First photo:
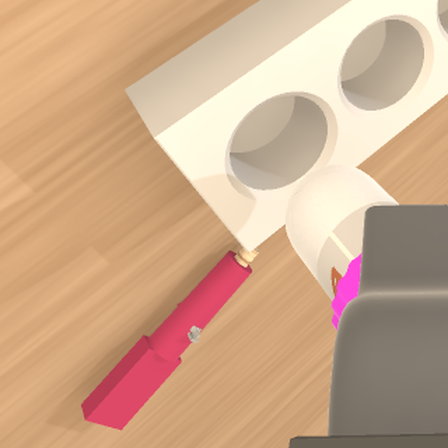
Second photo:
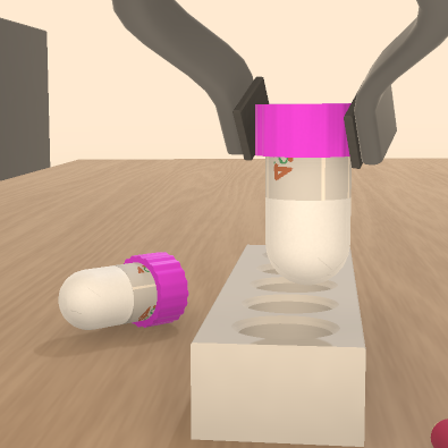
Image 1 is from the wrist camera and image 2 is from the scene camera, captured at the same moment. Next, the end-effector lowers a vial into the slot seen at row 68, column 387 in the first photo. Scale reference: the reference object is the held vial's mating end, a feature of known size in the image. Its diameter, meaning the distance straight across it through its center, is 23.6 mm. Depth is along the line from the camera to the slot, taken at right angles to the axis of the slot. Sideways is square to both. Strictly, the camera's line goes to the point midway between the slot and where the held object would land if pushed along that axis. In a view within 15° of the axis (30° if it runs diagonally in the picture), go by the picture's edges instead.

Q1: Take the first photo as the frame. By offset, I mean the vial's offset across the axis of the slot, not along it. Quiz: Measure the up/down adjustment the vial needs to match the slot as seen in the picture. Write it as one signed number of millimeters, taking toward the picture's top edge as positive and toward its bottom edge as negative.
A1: +35 mm

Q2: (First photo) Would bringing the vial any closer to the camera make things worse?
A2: Yes

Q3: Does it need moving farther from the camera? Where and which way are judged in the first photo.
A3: Yes.

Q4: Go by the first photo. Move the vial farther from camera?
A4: Yes
